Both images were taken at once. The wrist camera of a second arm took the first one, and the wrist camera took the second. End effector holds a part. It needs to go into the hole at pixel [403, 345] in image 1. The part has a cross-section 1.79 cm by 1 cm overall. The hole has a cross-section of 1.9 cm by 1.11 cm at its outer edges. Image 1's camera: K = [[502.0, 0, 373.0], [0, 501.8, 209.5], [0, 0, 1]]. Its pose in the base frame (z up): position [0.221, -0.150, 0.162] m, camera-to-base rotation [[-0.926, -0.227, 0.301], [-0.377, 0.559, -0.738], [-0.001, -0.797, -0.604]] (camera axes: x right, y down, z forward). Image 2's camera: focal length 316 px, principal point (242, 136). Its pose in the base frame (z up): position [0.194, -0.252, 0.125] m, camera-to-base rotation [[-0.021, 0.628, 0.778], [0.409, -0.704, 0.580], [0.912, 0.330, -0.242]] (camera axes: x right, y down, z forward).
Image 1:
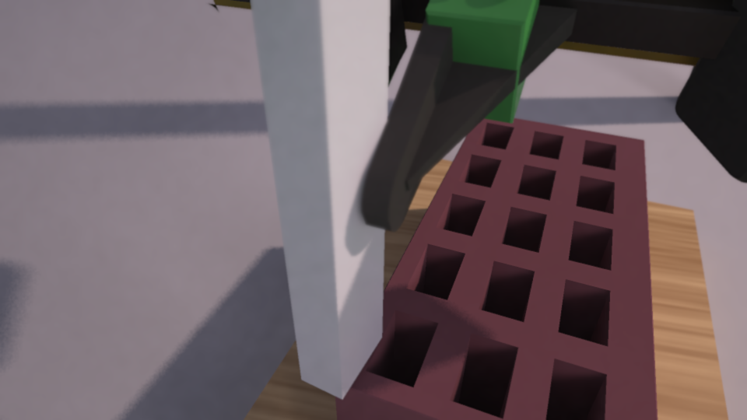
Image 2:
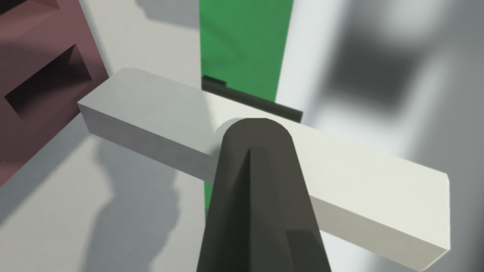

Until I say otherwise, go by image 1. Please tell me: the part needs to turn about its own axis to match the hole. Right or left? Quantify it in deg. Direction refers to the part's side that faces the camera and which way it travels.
5° right
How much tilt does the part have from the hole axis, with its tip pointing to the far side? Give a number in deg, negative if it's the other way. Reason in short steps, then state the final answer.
If it were straight, the part would be seen about 36° from end-on
It's seen about 37° from end-on
Its back end leans 37 - 36 = 1° to the far side, so its tip points to the near side
=> -1
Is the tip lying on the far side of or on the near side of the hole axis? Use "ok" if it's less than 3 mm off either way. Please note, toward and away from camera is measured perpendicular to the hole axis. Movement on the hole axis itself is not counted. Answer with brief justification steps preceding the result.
Image 1: tip at (343, 360), hole at (403, 345)
Image 2: tip at (105, 96), hole at (54, 87)
Let g be the gap along the axis, d the offset away from image 1's camera, and s the offset to the right in image 1
s ≈ -13.6 mm
In image 1 it looks -4.0 mm out along the axis: 0.61 g + 0.79 d + 0.07 s = -4.0
In image 2 it looks 11.4 mm out along the axis: 0.7 g - 0.13 d - 0.7 s = 11.4
Solving: g = 1.7 mm, d = -5.2 mm
=> near side
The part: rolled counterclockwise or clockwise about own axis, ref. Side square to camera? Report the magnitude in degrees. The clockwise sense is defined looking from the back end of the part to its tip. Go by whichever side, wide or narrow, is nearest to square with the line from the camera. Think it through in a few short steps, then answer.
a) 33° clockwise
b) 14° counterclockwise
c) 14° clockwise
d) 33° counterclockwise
Across its tip, its midline runs from (327, 353) to (359, 367)
Square to the camera, that would run from (325, 361) to (361, 358)
So it's rolled about 33° clockwise
=> a
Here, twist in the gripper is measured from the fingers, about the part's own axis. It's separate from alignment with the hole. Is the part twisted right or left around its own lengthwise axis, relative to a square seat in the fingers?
left
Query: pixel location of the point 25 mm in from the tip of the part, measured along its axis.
(339, 278)
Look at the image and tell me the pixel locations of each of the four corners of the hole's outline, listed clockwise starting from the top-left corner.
(395, 309), (438, 323), (413, 387), (365, 370)
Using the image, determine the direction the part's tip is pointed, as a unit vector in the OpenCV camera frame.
[0.00, 0.80, 0.60]
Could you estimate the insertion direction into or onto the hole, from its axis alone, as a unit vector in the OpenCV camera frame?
[0.00, 0.80, 0.60]
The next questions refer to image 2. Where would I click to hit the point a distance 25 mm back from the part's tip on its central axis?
(187, 127)
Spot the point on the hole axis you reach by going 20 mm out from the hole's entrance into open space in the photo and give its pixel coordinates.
(129, 116)
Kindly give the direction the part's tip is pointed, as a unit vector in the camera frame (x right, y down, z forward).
[-0.91, -0.34, 0.25]
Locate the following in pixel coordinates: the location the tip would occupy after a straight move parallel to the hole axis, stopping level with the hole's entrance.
(100, 94)
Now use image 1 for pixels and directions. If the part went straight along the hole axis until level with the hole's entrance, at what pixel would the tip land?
(343, 365)
